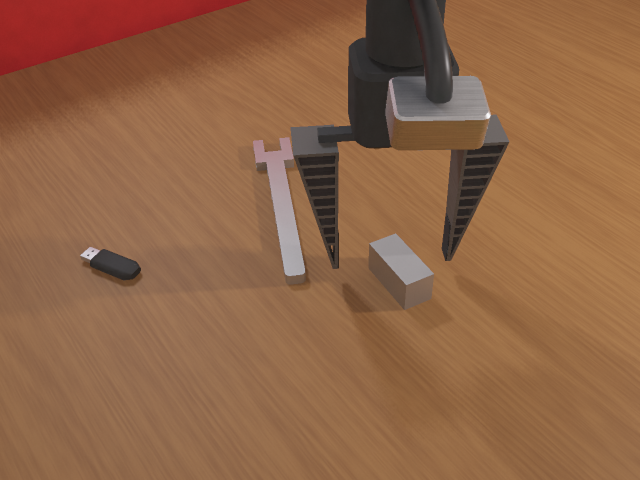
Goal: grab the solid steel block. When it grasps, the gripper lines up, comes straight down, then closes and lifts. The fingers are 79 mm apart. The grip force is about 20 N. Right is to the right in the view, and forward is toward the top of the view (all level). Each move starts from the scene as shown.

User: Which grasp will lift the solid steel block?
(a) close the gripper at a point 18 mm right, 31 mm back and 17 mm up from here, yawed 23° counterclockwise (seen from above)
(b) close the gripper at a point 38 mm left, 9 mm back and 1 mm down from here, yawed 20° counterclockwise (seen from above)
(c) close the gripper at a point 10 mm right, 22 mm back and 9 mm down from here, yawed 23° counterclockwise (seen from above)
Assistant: (c)

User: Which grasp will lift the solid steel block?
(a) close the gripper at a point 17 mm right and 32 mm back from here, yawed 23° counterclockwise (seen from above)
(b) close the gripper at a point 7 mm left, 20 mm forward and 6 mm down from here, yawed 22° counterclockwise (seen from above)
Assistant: (a)

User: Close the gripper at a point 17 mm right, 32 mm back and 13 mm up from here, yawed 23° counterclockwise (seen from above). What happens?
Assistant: The fingers miss it, and close on air.

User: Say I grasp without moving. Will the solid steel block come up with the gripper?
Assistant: Yes.

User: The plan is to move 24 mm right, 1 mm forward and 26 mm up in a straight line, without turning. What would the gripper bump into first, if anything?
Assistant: Nothing

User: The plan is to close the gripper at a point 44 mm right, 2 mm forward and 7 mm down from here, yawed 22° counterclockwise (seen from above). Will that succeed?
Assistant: No.

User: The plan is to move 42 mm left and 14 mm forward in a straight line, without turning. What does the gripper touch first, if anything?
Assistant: The solid steel block

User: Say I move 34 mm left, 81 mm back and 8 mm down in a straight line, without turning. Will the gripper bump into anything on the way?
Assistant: Yes.
